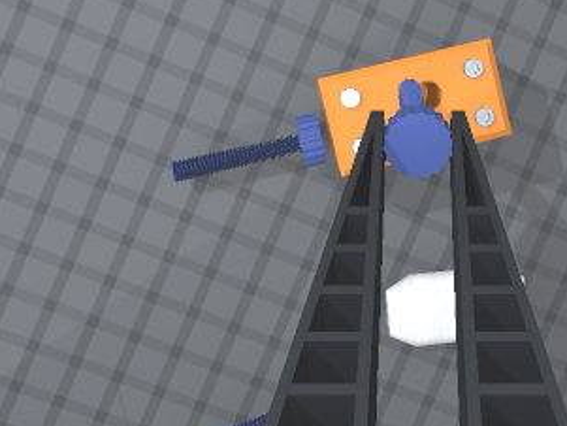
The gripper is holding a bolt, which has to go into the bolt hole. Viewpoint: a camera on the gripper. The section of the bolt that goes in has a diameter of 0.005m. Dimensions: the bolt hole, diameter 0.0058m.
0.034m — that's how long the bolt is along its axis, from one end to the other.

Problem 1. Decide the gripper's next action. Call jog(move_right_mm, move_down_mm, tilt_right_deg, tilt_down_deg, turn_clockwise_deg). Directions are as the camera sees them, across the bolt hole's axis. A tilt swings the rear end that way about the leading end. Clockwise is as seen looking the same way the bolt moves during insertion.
jog(4.4, 1.3, 5, -15, 0)
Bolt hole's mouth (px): (428, 95)
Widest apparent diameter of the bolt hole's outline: 28 px
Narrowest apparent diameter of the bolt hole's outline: 27 px
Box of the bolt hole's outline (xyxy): [415, 81, 442, 109]
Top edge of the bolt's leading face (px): (409, 78)
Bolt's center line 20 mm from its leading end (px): (414, 119)
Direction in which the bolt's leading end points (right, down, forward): [-0.05, -0.33, 0.94]
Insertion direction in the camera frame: [-0.14, -0.07, 0.99]
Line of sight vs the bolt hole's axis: 9 degrees
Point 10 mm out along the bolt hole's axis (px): (436, 96)
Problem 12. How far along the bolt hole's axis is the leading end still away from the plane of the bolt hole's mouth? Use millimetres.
Can't tell exactly when looking along the axis: probably 0 to 16 mm. A side view would settle it.
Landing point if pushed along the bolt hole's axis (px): (408, 89)
